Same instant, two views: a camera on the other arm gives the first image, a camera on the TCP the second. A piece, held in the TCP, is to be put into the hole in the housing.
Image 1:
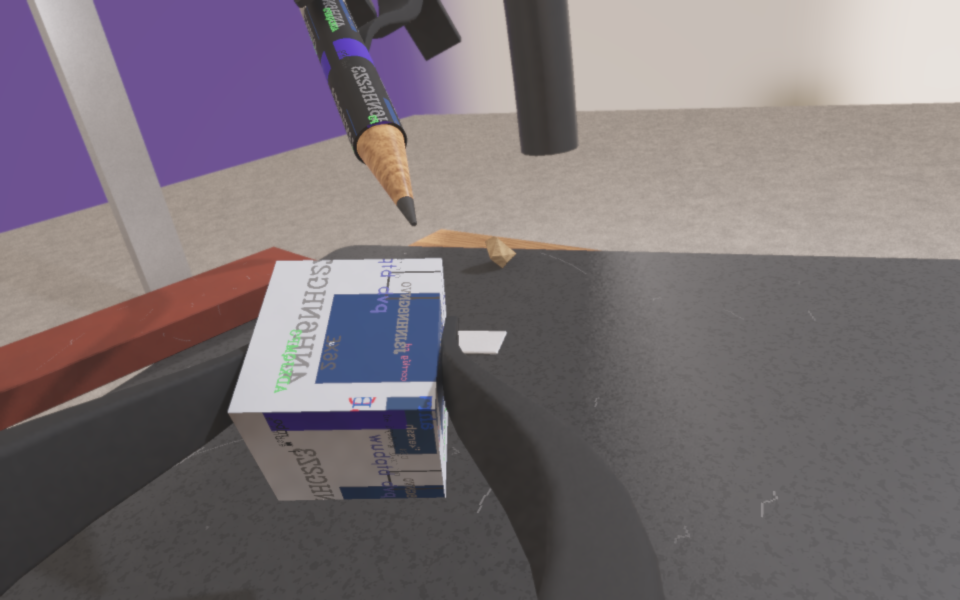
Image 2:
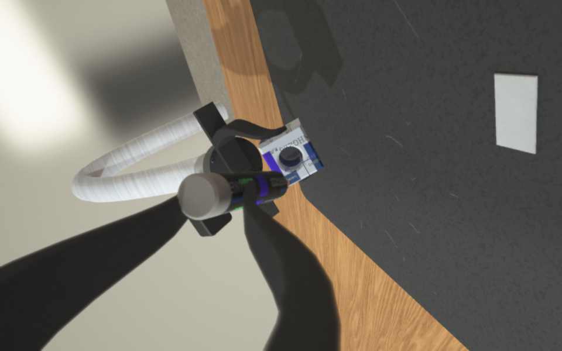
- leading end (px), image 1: [414, 224]
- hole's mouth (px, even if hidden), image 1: [372, 305]
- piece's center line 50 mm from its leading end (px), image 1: [364, 106]
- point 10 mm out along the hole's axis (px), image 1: [377, 276]
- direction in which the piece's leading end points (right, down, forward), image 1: [0.35, 0.77, -0.54]
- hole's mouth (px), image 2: [290, 158]
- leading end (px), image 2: [290, 182]
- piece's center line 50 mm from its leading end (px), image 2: [263, 186]
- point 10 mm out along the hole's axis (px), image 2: [291, 161]
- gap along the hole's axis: 2.22 cm
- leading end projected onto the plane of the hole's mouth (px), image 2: [289, 173]
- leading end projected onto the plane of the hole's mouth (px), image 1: [408, 287]
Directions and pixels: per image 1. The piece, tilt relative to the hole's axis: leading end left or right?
right
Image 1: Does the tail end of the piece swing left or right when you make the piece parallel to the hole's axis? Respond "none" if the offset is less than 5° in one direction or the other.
right
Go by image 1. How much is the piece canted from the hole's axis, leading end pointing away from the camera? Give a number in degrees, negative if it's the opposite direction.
+4
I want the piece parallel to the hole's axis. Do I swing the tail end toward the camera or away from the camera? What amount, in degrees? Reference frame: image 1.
away, 4°
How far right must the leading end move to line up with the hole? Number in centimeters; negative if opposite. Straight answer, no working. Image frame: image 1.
-0.75
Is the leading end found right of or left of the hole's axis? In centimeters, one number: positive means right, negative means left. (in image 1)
+0.75
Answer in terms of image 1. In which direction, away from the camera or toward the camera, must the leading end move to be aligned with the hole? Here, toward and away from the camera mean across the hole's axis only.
away
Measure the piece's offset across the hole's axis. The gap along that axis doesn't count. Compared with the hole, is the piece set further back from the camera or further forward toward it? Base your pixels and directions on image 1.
Further forward
